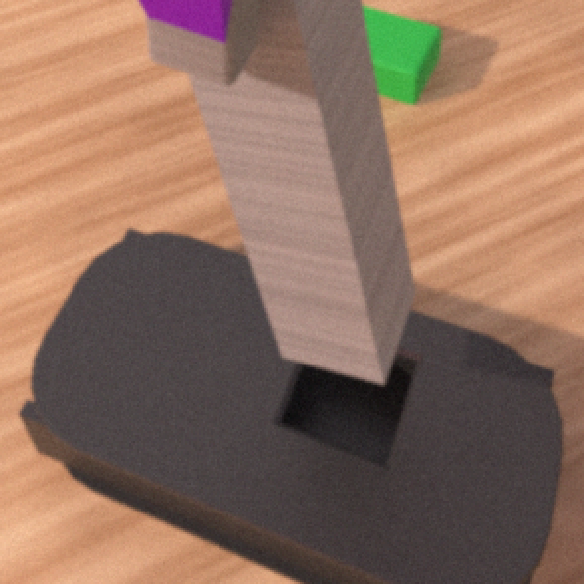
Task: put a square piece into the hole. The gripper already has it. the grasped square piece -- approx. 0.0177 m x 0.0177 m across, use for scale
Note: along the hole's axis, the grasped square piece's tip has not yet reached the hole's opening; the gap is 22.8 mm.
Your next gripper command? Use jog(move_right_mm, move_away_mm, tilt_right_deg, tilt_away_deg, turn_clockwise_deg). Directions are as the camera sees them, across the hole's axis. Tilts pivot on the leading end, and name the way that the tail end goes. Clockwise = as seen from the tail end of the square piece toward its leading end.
jog(0.1, 0.4, 10, -6, -1)

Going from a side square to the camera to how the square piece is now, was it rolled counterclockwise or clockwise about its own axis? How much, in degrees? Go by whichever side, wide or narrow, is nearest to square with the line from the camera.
Clockwise, 31.7 deg
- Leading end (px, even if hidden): (350, 327)
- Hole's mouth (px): (350, 388)
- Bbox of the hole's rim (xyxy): [279, 323, 418, 462]
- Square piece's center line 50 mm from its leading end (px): (294, 108)
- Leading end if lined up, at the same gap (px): (351, 325)
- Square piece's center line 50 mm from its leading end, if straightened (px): (354, 132)
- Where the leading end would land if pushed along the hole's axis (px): (349, 390)
